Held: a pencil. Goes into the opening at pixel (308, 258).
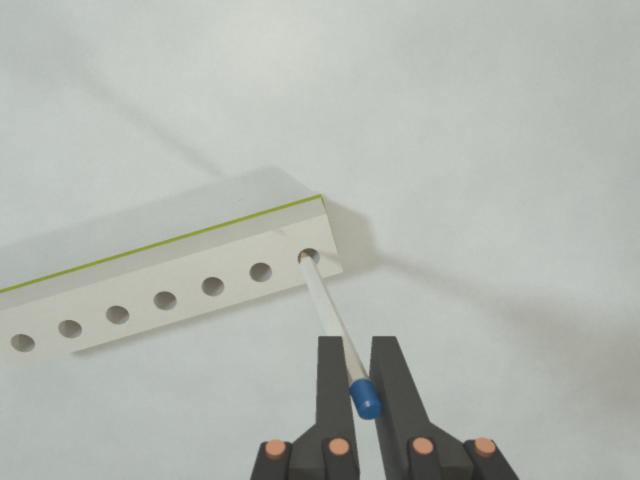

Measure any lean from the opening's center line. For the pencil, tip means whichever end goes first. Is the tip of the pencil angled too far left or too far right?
Too far left
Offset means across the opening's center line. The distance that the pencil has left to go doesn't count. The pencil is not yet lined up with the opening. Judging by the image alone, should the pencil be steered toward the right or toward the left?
Toward the right
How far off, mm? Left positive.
2.9 mm
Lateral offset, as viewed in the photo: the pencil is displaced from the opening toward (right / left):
Left
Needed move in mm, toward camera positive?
-9.3 mm
